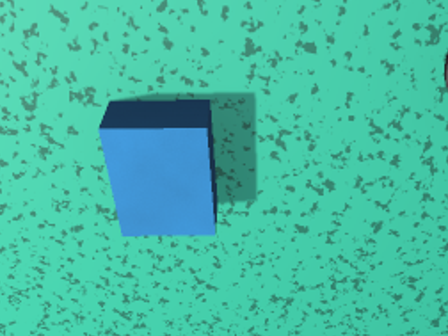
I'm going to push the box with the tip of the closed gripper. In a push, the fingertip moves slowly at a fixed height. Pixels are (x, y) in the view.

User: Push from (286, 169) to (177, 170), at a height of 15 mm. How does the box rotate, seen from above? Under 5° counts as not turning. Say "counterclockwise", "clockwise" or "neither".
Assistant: neither
